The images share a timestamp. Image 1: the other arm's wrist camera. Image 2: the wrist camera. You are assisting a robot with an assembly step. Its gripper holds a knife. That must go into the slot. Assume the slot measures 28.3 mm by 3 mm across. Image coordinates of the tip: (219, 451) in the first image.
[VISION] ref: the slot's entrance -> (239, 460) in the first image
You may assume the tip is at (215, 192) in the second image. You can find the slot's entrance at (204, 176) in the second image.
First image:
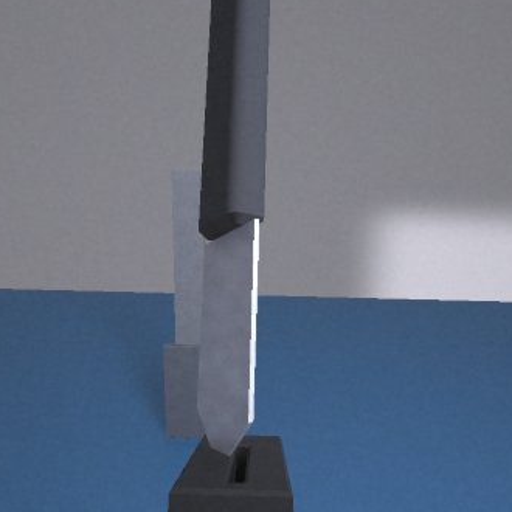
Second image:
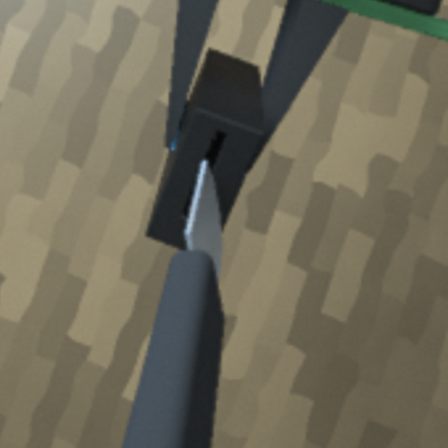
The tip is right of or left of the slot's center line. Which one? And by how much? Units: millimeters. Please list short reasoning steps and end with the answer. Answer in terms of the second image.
Tip at (215, 192), slot at (204, 176)
Gap along the axis ≈ 1.0 mm
Pushed straight in, it lands at (215, 191)
Its miss has a component of 12.3 px right
Scale that way ≈ 3.47 px/mm
Offset = 12.3 / 3.47 = 3.5 mm
Answer: Right, 3.5 mm

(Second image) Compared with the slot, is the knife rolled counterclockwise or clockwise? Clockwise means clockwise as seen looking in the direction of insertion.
Counterclockwise

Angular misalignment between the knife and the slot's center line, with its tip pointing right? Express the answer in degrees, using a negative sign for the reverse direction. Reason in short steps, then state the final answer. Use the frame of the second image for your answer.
Tip at (215, 192)
50 mm back along its center line: (198, 289)
If it were straight, that would be at (206, 286)
The difference has a component of 7.6 px left
At about 4.51 px/mm, that's 7.6 / 4.51 = 1.7 mm
Its rear end leans asin(1.7 / 50) = 2° that way, so its tip points right
Answer: 2

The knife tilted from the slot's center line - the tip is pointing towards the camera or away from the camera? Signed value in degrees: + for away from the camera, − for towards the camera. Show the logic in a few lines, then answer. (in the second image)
If it were straight, the knife would be seen about 24° from end-on
It's seen about 26° from end-on
Its rear end leans 26 - 24 = 2° away from the camera, so its tip points towards the camera
Answer: -2

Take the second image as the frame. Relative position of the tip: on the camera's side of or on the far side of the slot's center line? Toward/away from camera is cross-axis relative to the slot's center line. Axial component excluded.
Far side
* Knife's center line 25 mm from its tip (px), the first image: (224, 335)
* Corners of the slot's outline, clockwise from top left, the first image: (236, 444), (248, 444), (244, 482), (227, 481)
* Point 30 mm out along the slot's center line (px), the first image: (240, 317)
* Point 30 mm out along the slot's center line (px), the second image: (198, 224)
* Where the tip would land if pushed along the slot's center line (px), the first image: (219, 455)

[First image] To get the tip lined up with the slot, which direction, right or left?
Right

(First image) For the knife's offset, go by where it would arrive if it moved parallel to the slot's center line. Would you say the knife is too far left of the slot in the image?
Yes

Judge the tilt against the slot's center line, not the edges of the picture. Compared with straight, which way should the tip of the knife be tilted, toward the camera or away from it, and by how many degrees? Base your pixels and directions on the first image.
Away from the camera, 2°
